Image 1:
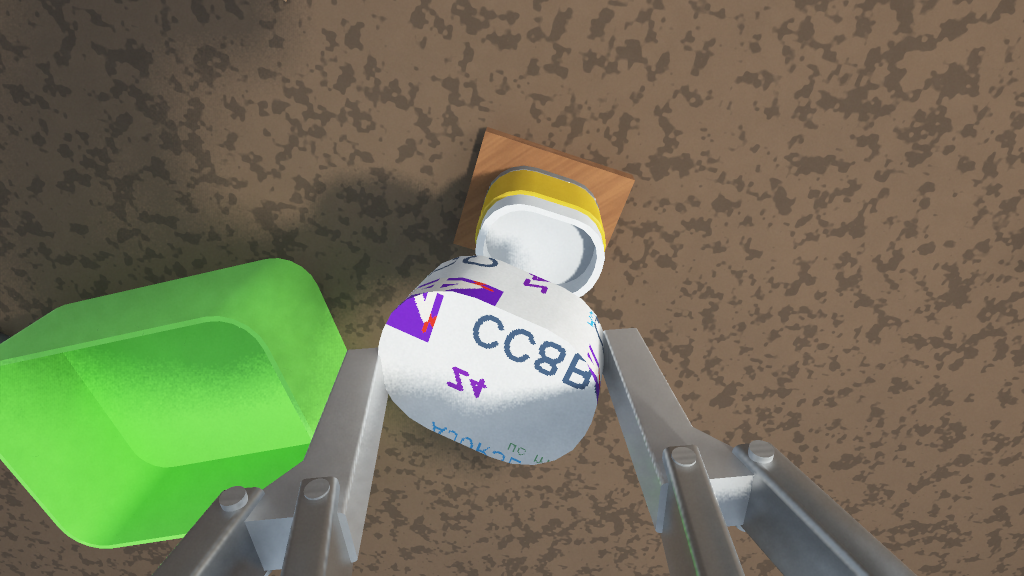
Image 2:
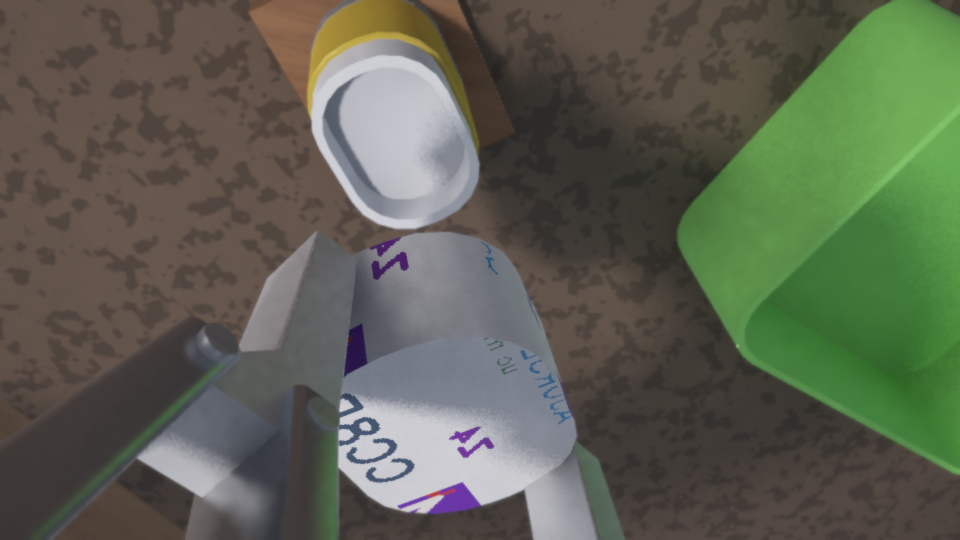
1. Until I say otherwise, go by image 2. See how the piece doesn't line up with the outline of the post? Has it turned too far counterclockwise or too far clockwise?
clockwise

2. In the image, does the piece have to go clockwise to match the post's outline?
No.

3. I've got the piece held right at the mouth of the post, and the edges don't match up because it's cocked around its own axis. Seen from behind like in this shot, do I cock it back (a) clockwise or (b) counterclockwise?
b

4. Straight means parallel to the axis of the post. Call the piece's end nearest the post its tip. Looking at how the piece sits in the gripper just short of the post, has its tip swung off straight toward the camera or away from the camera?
Its tip has swung 10° toward the camera.

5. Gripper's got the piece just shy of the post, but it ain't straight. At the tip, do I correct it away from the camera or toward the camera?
Away

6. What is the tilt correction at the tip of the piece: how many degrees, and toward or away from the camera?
10° away from the camera

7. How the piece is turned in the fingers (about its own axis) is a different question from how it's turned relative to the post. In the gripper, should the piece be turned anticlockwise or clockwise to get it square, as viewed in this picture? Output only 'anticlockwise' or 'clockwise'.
anticlockwise

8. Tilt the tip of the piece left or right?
Right

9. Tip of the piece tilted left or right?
Left

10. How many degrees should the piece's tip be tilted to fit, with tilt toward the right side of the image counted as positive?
4°

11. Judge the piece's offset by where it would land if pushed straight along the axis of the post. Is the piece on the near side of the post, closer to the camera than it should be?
No

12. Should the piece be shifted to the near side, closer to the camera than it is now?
Yes

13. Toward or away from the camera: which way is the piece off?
Away from the camera

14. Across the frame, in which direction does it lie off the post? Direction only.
right

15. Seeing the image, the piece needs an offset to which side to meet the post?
The left
